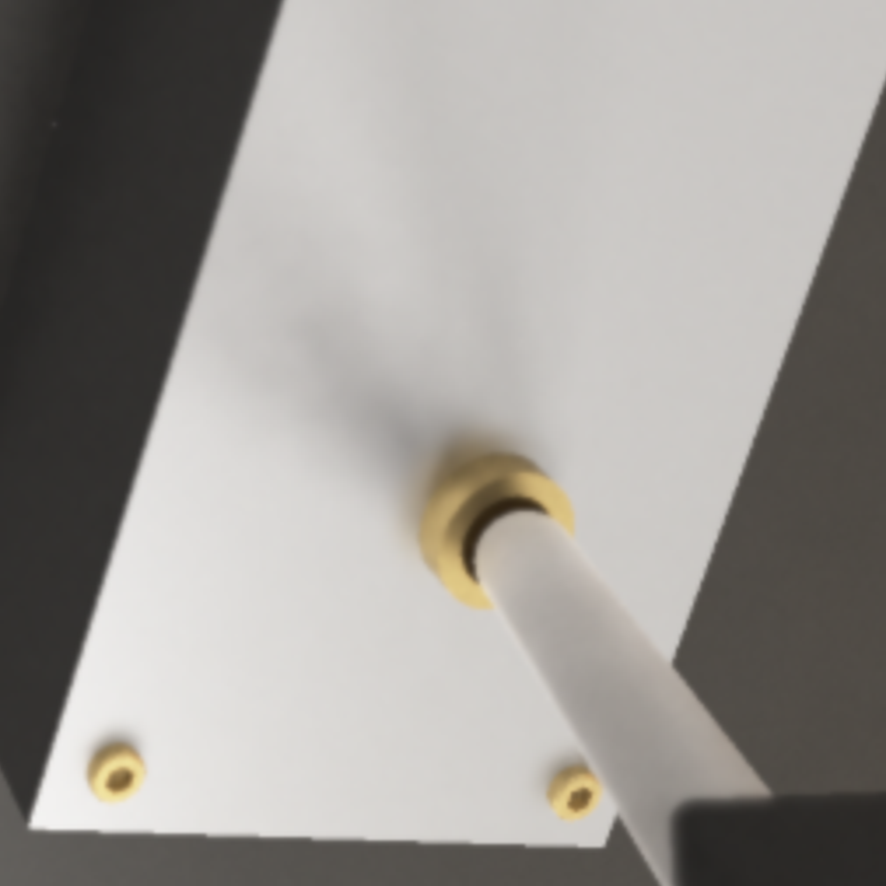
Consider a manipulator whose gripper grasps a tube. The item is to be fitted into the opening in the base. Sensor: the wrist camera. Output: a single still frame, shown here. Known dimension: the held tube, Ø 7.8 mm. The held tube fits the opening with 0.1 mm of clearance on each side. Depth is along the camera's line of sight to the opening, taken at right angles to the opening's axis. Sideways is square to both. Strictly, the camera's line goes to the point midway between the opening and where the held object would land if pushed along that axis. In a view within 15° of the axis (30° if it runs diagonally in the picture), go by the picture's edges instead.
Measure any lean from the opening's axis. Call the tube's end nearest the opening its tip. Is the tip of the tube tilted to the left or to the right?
The tip is tilted to the right.
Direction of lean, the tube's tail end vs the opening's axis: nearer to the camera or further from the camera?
Nearer
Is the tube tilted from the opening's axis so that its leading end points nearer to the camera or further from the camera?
Further
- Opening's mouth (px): [507, 542]
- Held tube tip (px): [526, 562]
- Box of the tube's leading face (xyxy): [475, 511, 577, 612]
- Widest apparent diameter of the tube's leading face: 102 px
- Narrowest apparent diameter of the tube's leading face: 101 px
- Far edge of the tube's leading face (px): [560, 599]
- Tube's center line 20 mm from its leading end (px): [592, 658]
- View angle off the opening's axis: 45 degrees
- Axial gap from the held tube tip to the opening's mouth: 3 mm
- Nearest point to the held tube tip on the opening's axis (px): [526, 562]
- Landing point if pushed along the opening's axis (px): [507, 542]
